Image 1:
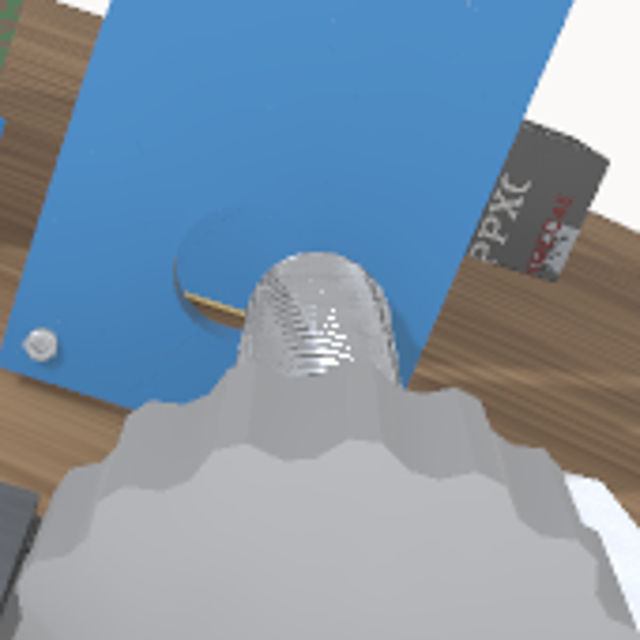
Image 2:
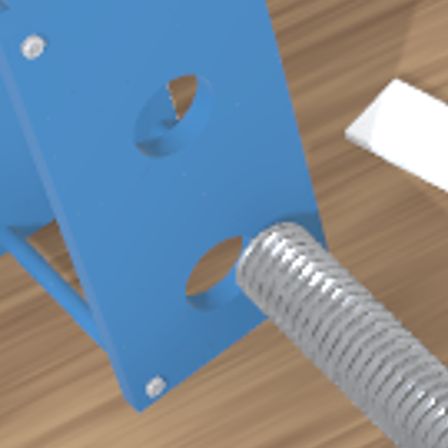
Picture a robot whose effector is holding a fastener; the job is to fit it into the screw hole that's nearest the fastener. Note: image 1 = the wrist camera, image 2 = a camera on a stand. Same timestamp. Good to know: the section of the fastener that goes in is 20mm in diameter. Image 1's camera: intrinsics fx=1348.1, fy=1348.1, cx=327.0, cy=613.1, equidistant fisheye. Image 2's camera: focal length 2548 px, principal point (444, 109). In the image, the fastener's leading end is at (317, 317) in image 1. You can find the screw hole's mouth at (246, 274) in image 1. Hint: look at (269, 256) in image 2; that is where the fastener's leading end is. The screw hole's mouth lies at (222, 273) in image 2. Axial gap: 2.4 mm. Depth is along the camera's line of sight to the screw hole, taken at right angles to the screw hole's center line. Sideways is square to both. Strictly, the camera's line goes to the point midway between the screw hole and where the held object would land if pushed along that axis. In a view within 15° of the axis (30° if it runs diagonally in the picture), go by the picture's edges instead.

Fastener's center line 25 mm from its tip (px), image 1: (317, 378)
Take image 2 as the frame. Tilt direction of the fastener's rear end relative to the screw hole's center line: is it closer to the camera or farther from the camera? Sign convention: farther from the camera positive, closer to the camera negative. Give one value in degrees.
-1
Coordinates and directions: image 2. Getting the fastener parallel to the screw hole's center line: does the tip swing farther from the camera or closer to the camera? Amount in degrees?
1° closer
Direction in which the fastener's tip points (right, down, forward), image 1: [-0.01, -0.50, 0.87]
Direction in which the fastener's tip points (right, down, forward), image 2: [-0.62, -0.54, 0.57]
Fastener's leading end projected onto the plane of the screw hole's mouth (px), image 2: (263, 250)
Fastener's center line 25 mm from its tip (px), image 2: (335, 321)
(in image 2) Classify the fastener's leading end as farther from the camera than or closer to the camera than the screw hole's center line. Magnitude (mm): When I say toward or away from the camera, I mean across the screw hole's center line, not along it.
5.2 mm farther
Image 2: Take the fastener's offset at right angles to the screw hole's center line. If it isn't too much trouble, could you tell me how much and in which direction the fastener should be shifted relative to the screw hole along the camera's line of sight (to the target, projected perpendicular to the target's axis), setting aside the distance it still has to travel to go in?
5.2 mm toward the camera
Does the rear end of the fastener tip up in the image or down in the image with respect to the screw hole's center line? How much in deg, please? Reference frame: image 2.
1° down
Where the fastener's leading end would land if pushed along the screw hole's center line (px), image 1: (317, 312)
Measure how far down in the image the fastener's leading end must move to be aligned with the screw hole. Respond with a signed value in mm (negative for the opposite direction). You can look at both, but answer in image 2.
10.0
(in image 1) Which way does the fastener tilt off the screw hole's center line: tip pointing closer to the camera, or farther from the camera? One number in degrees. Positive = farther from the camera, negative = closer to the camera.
1
